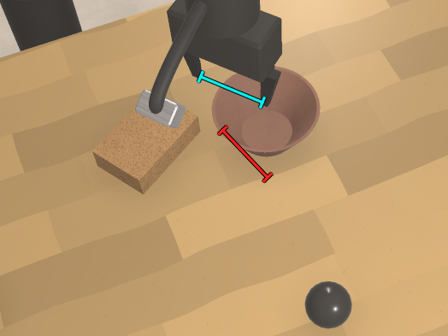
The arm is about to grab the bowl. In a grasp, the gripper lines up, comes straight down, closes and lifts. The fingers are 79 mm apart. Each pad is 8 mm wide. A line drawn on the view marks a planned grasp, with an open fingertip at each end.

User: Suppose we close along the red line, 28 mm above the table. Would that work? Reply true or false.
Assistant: false
